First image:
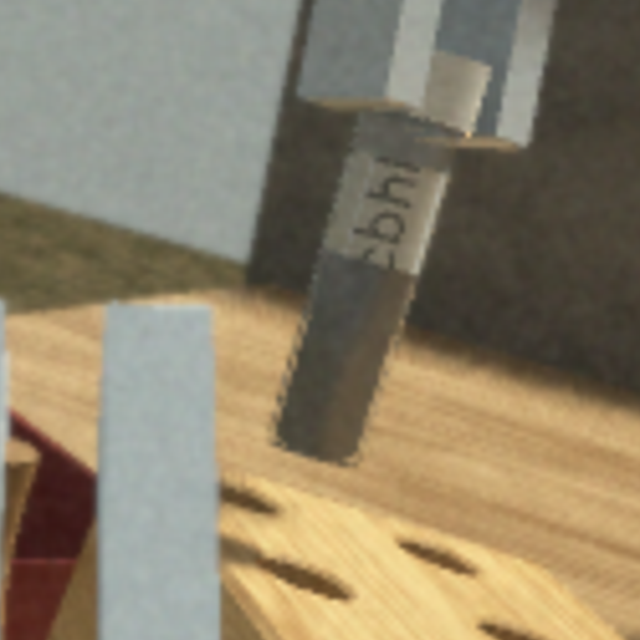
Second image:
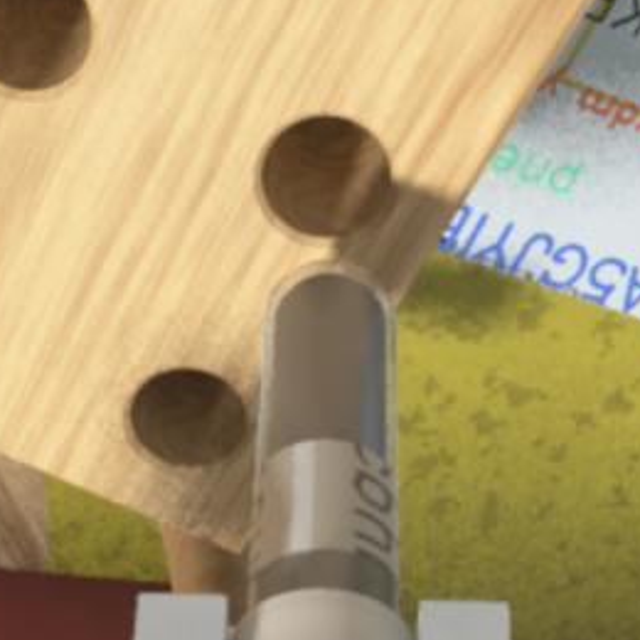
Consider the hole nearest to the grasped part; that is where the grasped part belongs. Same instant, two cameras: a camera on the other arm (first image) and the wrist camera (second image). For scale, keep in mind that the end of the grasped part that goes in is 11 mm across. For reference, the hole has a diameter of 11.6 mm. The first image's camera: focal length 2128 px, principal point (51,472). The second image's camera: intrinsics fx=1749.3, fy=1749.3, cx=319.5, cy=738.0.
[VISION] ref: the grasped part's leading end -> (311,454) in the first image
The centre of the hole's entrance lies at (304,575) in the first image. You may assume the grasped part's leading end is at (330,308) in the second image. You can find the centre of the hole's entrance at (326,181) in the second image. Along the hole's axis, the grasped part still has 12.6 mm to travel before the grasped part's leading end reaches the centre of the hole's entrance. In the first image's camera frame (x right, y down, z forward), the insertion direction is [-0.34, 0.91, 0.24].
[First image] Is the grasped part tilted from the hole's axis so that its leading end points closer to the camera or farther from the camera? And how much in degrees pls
Closer, 5°

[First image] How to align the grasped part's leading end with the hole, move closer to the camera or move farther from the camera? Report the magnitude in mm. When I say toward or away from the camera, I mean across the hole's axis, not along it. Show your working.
The first image: leading end at (311,454), hole at (304,575)
The second image: leading end at (330,308), hole at (326,181)
Let g be the gap along the axis, d the offset away from the first image's camera, and s the offset to the right in the first image
s ≈ -4.3 mm
In the first image it looks 12.9 mm out along the axis: 0.97 g + 0.24 d = 12.9
In the second image it looks 0.6 mm across the axis (right is positive): -0.77 d - 0.64 s = 0.6
Solving: g = 12.6 mm, d = 2.8 mm
Final answer: Closer, 2.8 mm

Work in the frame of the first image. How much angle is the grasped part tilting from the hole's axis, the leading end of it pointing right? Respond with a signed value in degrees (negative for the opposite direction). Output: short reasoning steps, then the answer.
Leading end at (311,454)
30 mm back along its center line: (389,196)
If it were straight, that would be at (414,205)
The difference has a component of 27.4 px left
At about 9.19 px/mm, that's 27.4 / 9.19 = 3.0 mm
Its rear end leans asin(3.0 / 30) = 6° that way, so its leading end points right
Final answer: 6
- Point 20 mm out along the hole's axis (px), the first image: (371,412)
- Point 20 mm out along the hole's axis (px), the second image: (323,299)
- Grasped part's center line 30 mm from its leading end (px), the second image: (324,564)
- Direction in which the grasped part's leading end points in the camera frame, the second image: [0.02, -0.78, 0.62]
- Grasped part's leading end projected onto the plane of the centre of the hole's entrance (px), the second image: (331,235)
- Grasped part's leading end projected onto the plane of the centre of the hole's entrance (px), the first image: (270,555)
